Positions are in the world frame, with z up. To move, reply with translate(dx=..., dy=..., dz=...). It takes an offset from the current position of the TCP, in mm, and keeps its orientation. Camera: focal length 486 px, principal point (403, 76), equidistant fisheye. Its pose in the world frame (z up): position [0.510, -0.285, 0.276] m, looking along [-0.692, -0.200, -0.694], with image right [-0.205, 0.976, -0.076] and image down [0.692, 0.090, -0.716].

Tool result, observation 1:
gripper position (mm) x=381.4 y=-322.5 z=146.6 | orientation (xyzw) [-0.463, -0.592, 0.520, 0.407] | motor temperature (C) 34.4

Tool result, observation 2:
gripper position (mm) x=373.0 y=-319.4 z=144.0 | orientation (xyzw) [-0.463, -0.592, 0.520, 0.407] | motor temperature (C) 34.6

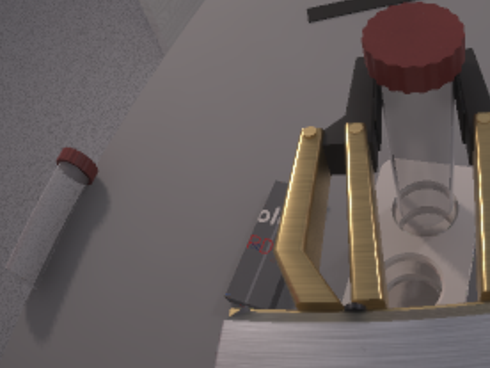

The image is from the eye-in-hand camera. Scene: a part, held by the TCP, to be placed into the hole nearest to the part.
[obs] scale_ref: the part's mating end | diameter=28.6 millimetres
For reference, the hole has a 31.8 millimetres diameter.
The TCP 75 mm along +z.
translate(dx=0.0, dy=0.0, dz=75.0)
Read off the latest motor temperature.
34.6 C
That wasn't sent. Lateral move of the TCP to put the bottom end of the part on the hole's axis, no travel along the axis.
translate(dx=0.5, dy=-0.2, dz=0.0)
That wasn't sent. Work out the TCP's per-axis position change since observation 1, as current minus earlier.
x=-8.4 y=3.1 z=-2.6
